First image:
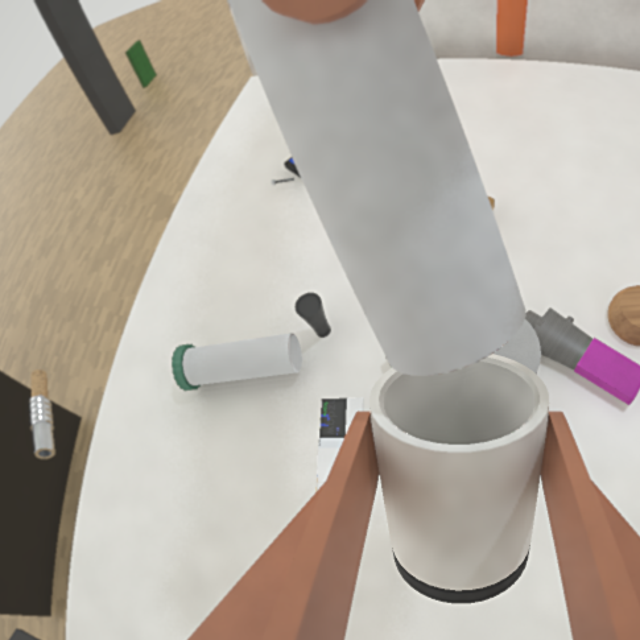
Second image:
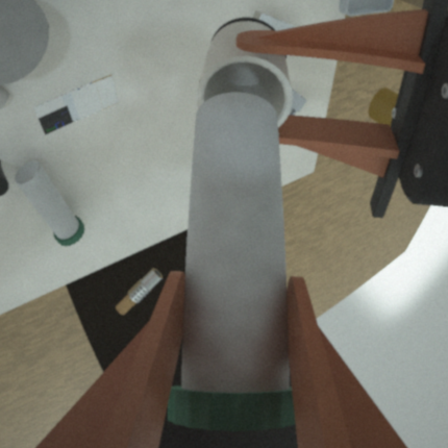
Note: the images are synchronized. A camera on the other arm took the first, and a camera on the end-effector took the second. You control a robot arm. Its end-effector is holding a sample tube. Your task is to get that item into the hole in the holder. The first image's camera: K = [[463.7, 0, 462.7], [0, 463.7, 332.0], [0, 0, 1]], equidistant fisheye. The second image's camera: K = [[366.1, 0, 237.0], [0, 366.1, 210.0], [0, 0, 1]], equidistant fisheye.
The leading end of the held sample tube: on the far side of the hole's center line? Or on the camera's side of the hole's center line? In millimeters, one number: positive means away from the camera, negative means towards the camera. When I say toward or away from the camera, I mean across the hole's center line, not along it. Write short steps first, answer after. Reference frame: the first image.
The first image: leading end at (456, 334), hole at (459, 393)
The second image: leading end at (236, 117), hole at (244, 100)
Let g be the gap along the axis, d the offset away from the first image's camera, and s the offset to the right in the first image
s ≈ -0.3 mm
In the first image it looks 10.5 mm out along the axis: 0.83 g + 0.55 d = 10.5
In the second image it looks -2.3 mm across the axis (right is positive): -1.0 d - 0.05 s = -2.3
Solving: g = 11.1 mm, d = 2.3 mm
=> 2.3
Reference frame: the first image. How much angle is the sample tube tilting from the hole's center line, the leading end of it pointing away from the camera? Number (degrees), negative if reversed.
2
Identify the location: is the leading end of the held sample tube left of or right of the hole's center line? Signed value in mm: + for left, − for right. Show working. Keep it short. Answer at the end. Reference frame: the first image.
Leading end at (456, 334), hole at (459, 393)
Gap along the axis ≈ 11.1 mm
Pushed straight in, it lands at (457, 386)
Its miss has a component of 1.5 px left
Scale that way ≈ 5.24 px/mm
Offset = 1.5 / 5.24 = 0.3 mm
=> 0.3
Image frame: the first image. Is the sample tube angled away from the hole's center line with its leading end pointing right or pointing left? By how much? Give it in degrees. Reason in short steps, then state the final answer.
Leading end at (456, 334)
50 mm back along its center line: (347, 66)
If it were straight, that would be at (454, 44)
The difference has a component of 107.1 px left
At about 6.45 px/mm, that's 107.1 / 6.45 = 16.6 mm
Its rear end leans asin(16.6 / 50) = 19° that way, so its leading end points right
=> Right, 19°
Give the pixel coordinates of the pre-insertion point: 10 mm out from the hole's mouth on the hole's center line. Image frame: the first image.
(458, 346)
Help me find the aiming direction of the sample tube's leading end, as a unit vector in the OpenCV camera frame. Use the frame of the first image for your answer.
[0.34, 0.83, 0.44]
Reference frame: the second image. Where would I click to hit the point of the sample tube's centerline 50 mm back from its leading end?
(235, 267)
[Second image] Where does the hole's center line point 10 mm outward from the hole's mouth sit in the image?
(243, 114)
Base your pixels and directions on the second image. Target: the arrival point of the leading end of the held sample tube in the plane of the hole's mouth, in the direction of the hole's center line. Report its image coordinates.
(237, 100)
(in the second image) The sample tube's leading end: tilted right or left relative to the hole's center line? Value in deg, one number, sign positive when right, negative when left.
-3
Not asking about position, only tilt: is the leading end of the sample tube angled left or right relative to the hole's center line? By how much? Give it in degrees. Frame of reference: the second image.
Left, 3°
